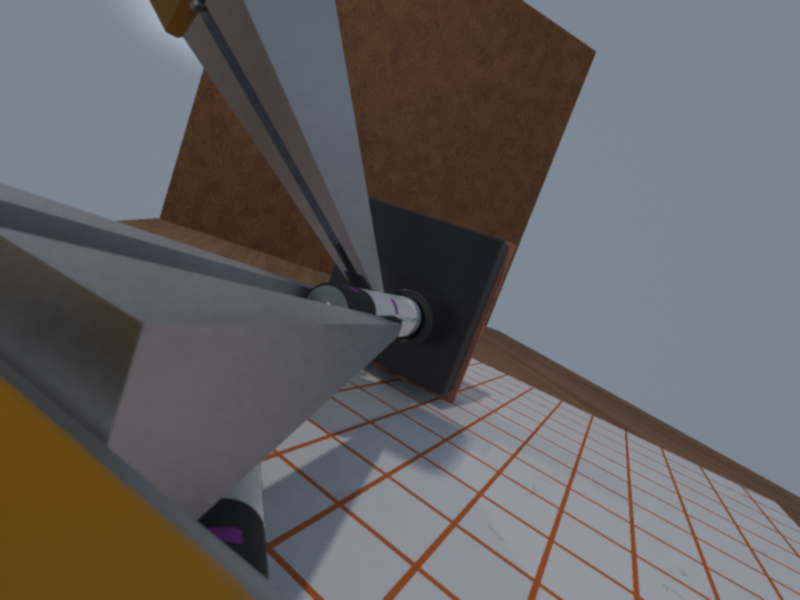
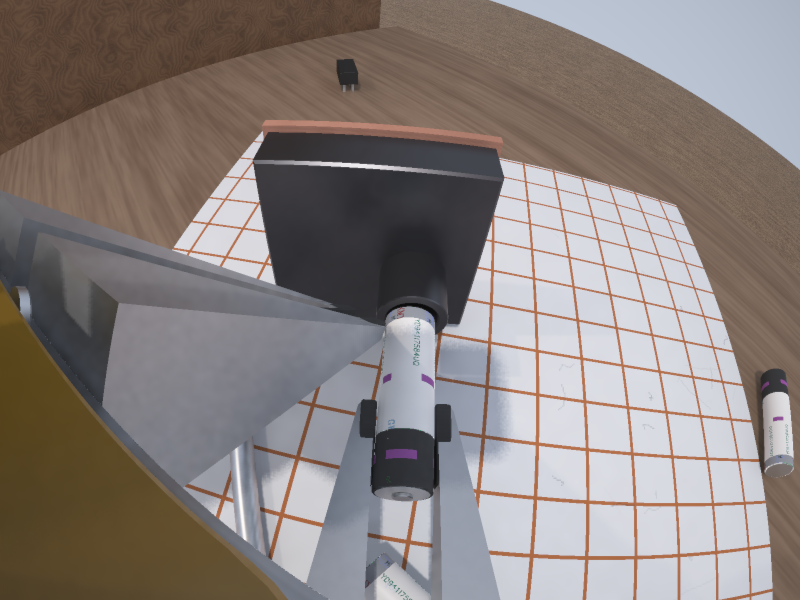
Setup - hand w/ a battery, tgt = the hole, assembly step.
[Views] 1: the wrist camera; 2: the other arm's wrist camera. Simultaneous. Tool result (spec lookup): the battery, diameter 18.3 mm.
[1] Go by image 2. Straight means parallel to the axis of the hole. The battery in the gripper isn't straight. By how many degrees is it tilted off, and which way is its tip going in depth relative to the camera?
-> 2°, tip away from the camera

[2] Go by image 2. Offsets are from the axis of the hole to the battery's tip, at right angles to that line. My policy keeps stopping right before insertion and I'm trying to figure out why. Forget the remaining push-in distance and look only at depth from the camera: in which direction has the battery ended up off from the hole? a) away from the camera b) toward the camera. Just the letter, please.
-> b

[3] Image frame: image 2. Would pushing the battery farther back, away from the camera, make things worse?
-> No

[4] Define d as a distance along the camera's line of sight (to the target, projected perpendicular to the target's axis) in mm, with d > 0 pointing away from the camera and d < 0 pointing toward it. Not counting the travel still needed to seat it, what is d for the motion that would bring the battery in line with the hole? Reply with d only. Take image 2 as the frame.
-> 0.8

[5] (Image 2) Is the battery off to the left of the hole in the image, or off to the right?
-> It's off to the left.

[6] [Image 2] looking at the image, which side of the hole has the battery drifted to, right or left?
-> left
